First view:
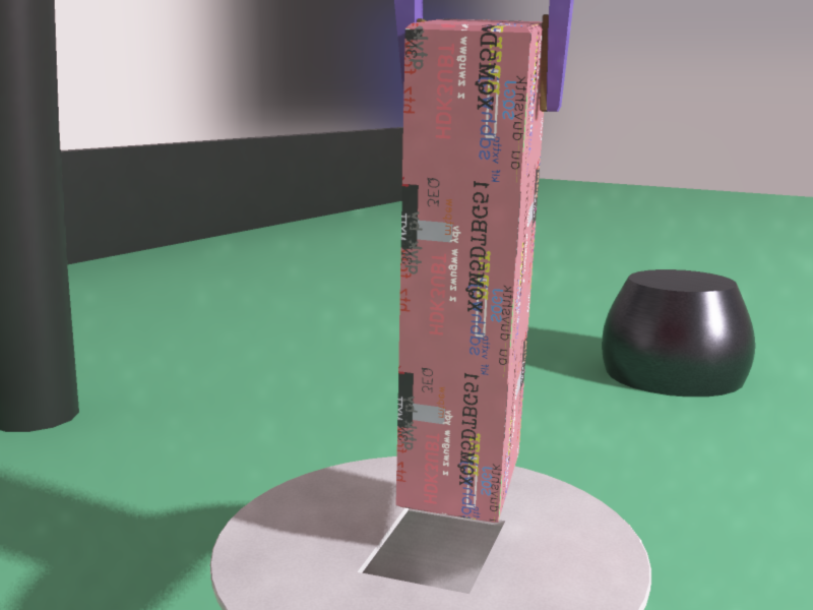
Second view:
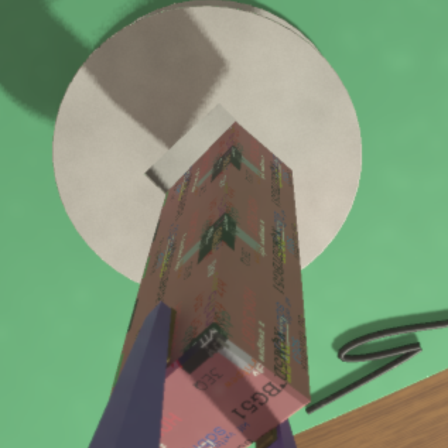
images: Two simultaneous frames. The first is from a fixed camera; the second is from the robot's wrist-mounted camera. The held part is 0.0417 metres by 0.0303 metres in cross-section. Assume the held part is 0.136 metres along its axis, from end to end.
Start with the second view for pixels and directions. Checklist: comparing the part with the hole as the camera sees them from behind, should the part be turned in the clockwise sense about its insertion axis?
Yes
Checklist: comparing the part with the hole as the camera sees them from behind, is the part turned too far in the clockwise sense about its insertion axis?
No
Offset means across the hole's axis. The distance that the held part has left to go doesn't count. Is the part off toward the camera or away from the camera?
toward the camera
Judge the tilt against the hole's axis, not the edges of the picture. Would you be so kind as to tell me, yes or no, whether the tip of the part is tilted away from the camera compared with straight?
No
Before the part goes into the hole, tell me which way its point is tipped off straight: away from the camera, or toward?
Toward
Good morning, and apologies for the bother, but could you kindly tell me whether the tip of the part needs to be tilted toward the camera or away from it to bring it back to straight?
Away
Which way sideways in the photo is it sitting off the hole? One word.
right
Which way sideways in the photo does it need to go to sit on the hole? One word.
left
